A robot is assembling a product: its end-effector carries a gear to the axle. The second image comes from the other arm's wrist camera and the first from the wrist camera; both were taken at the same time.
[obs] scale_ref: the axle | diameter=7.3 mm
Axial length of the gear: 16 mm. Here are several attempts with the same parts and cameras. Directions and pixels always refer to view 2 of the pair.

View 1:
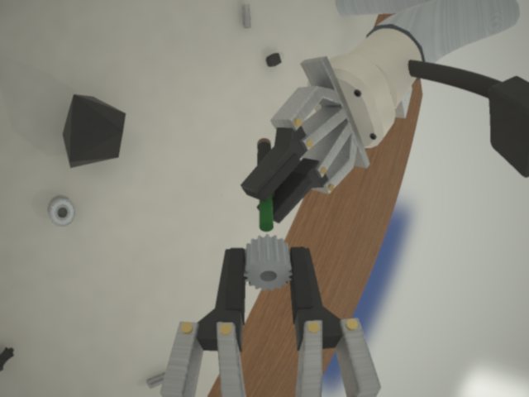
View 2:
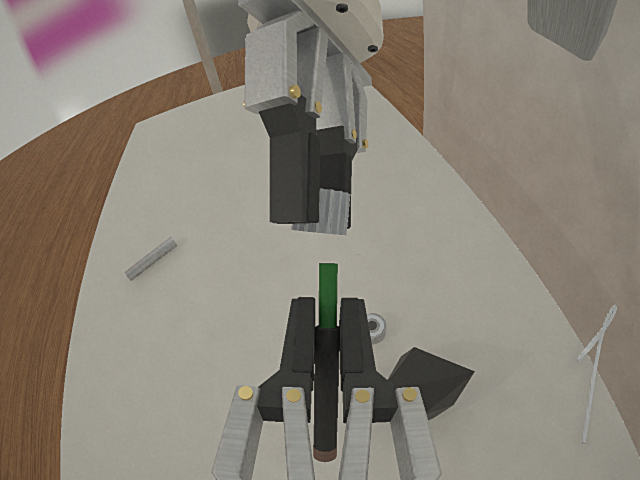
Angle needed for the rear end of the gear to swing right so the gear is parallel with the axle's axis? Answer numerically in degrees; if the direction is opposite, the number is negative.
-5

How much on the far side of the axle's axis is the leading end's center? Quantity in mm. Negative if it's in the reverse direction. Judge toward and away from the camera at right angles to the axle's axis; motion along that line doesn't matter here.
2

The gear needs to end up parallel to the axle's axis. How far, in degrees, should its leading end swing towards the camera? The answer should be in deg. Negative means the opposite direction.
4
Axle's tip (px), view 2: (328, 263)
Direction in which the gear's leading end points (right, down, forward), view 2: [-0.10, 0.99, 0.03]

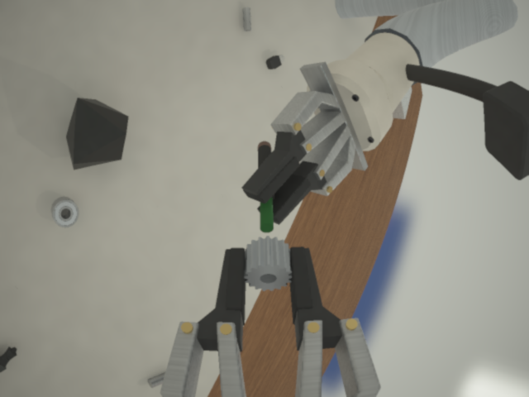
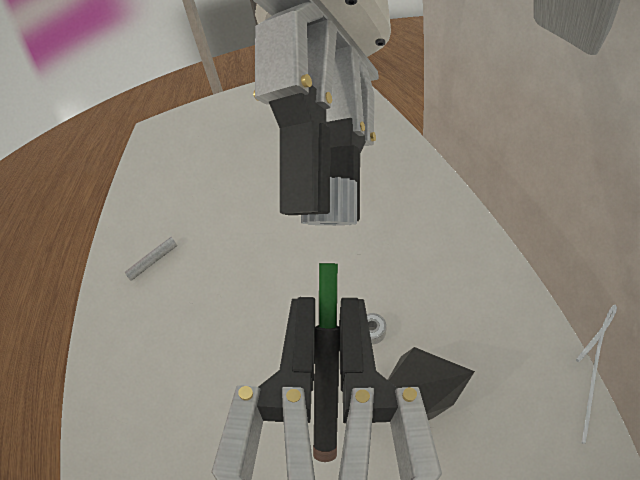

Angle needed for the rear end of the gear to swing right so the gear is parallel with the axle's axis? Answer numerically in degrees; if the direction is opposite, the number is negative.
0

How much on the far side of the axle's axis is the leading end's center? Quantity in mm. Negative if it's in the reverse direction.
0

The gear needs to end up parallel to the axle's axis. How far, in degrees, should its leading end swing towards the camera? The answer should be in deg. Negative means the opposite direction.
0
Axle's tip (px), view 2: (328, 263)
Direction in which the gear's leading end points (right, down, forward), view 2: [-0.01, 1.00, -0.04]

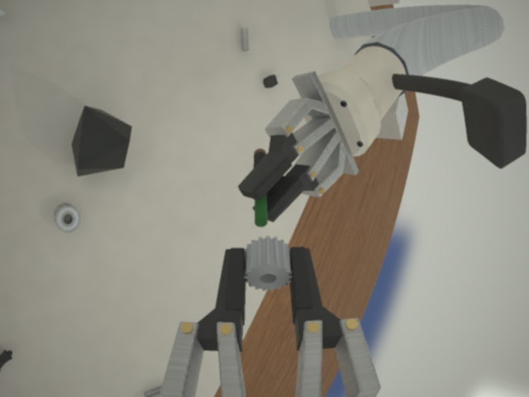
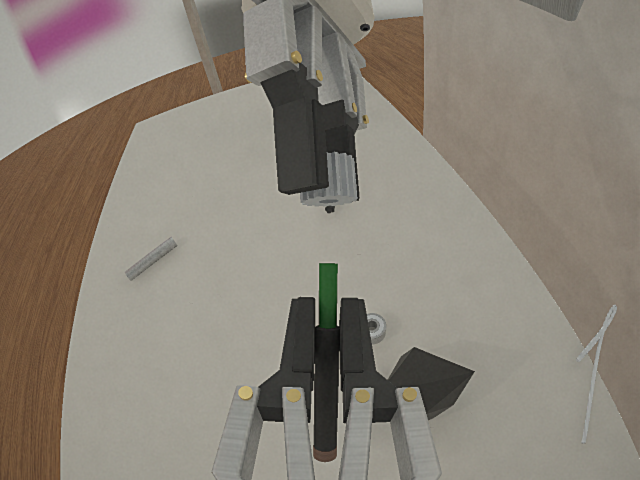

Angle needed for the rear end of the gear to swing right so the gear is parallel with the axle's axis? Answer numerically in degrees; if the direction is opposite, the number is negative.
4

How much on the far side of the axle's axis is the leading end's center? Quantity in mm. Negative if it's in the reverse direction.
-3

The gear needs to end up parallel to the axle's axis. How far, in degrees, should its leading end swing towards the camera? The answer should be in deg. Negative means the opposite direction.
-3
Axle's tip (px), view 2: (328, 263)
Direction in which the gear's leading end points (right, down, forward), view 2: [0.06, 0.99, -0.08]

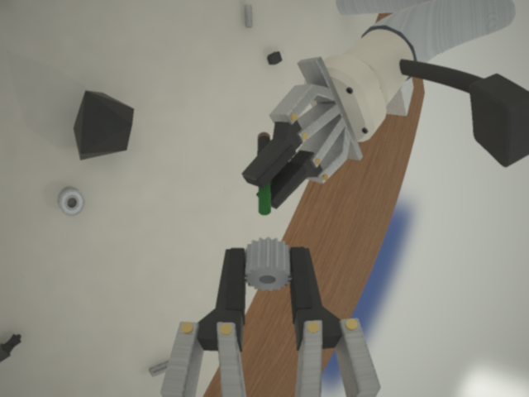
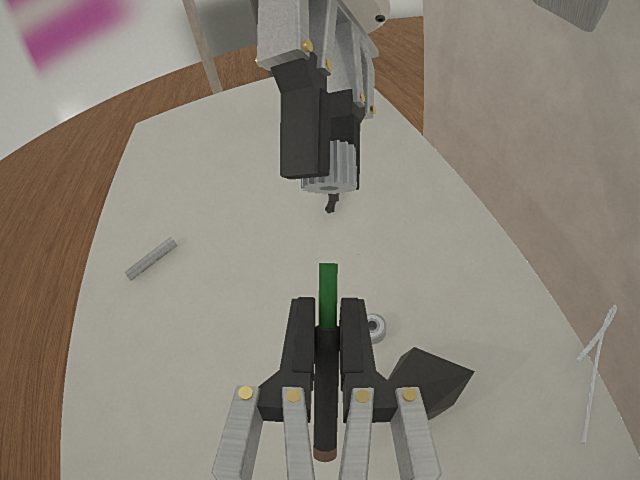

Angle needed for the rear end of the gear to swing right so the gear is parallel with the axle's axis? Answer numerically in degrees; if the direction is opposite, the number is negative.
1

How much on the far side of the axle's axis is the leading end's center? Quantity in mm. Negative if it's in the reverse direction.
-1

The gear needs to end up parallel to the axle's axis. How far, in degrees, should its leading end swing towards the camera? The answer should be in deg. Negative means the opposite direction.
-2
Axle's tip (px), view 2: (328, 263)
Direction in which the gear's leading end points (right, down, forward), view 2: [0.01, 1.00, -0.08]
